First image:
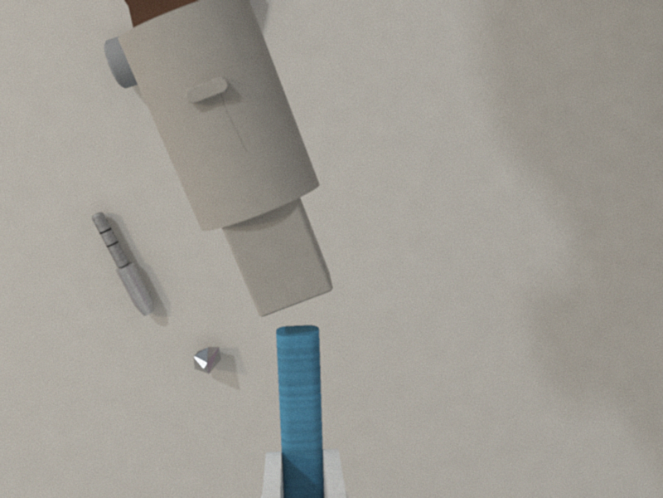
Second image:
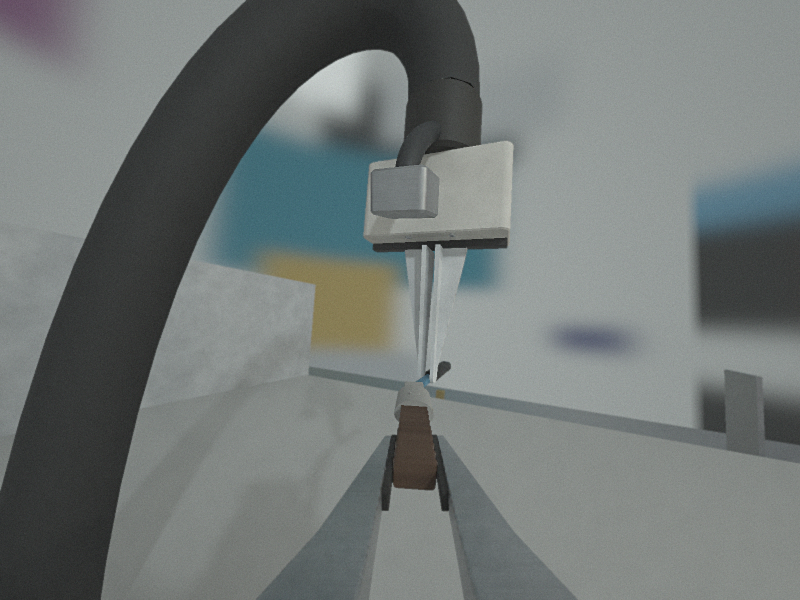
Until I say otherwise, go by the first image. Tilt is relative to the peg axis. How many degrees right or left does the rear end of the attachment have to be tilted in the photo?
19° right.
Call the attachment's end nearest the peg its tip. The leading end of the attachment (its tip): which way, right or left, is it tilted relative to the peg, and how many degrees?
Right, 19°
